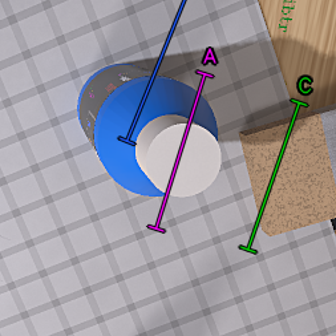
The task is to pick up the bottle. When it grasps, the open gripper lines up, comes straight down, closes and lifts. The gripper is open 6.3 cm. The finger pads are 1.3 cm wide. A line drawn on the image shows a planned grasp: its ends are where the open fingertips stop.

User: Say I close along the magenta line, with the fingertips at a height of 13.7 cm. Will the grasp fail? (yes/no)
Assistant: no
